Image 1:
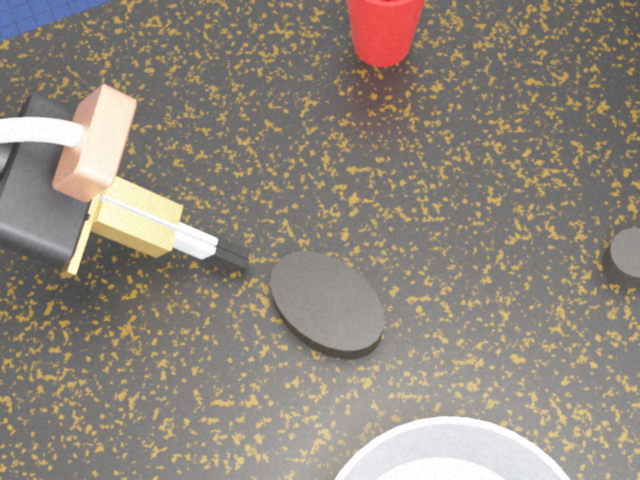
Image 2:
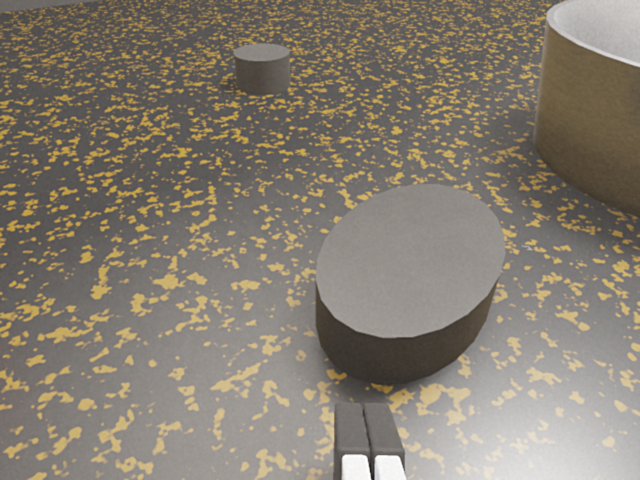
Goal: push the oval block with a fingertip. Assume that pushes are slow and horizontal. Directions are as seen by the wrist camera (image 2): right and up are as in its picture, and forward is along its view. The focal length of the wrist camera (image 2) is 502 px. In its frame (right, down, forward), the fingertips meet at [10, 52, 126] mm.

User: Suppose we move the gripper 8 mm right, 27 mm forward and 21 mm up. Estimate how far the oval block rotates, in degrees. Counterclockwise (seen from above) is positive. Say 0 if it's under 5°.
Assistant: 0

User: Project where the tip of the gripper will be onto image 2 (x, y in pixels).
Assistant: [380, 340]
